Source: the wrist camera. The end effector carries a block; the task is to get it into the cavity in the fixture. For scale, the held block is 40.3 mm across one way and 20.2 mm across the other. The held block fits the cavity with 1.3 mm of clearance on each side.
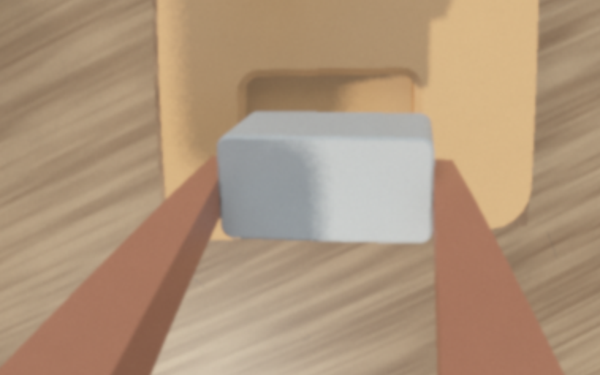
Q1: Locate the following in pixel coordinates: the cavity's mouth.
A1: (331, 121)
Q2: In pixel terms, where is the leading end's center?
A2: (338, 157)
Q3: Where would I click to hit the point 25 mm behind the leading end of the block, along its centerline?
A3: (324, 188)
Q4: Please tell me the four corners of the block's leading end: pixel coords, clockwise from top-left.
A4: (250, 113), (429, 115), (427, 200), (253, 196)
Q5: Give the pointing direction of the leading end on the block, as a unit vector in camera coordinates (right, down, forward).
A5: [0.02, -0.20, 0.98]
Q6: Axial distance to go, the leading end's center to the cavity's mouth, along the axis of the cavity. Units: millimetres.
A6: Can't tell exactly when looking along the axis: probably 10 to 29 mm. A look from the side would settle it.
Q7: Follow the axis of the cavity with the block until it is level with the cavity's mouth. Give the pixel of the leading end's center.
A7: (331, 135)
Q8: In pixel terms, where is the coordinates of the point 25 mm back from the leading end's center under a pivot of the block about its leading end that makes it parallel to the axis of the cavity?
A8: (349, 186)
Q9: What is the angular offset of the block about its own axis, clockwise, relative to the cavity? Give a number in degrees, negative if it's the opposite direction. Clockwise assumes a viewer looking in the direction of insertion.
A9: 0
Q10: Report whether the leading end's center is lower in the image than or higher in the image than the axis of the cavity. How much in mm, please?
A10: lower, 3.7 mm
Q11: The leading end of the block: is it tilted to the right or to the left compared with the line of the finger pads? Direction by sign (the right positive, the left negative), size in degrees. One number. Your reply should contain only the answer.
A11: 0
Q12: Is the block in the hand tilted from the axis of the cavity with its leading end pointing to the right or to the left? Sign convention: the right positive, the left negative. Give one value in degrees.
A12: 11
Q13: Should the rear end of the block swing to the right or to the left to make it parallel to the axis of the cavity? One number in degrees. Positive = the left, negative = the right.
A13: -11
